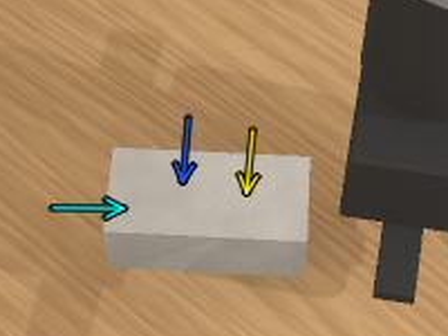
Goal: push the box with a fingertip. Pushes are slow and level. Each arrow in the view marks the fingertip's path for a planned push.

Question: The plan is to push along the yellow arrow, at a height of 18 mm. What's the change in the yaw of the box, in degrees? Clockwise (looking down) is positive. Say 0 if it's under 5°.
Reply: 20
